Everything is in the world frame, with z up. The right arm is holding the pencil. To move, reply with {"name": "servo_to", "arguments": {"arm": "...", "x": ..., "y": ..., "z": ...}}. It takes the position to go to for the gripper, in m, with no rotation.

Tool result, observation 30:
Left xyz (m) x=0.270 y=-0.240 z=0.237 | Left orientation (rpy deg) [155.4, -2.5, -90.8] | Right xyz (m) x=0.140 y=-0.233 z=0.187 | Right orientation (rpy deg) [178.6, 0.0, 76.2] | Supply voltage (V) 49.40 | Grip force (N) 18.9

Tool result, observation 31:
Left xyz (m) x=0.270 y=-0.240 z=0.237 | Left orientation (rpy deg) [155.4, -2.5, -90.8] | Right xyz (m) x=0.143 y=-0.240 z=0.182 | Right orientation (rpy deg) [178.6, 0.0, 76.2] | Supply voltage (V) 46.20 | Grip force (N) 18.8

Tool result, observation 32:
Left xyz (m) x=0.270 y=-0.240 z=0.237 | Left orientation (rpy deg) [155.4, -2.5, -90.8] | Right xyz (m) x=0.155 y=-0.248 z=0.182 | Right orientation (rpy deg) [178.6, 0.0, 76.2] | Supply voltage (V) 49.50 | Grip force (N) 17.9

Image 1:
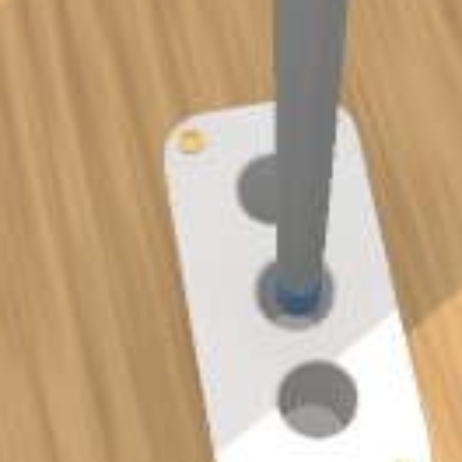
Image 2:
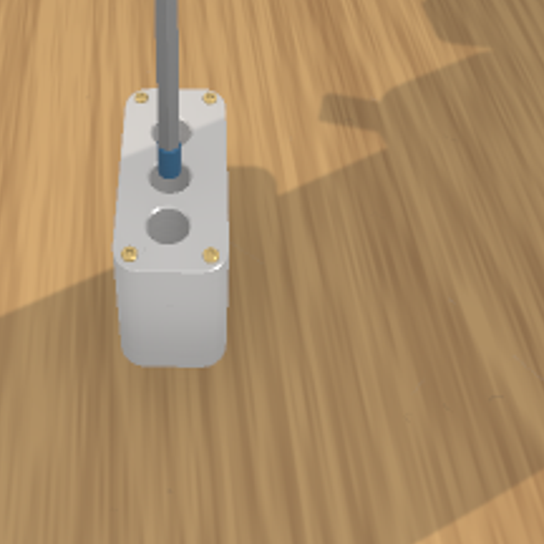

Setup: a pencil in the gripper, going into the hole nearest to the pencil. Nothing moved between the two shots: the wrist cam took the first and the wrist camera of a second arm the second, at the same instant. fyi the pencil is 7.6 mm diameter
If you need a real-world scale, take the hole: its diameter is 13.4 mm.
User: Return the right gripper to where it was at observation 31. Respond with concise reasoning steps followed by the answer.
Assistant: Now at x=0.155 y=-0.248 z=0.182
Move by x=-0.012 y=0.008 z=0.000
x: 0.155 - 0.012 = 0.143
y: -0.248 + 0.008 = -0.240
z: 0.182 + 0.000 = 0.182
Answer: {"name": "servo_to", "arguments": {"arm": "right", "x": 0.143, "y": -0.240, "z": 0.182}}
